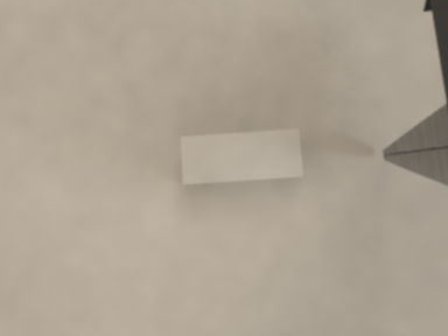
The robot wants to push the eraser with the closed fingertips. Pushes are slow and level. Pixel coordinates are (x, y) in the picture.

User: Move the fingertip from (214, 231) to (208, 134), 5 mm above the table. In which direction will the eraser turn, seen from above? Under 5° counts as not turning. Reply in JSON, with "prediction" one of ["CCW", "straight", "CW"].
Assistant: {"prediction": "CW"}
